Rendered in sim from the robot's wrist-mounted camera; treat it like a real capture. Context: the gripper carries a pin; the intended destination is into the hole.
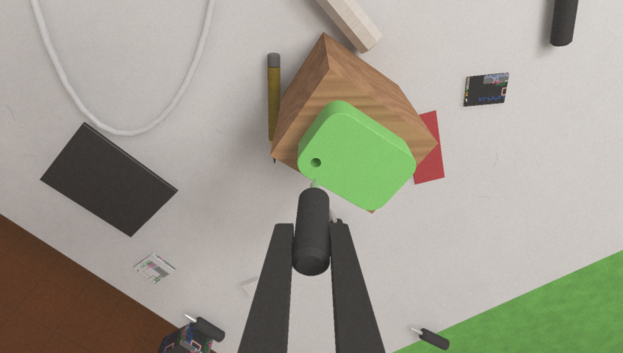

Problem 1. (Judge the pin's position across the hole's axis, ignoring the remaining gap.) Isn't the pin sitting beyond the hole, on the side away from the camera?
Yes
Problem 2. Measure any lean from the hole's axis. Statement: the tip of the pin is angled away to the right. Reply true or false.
true
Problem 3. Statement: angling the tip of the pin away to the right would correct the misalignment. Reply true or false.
false
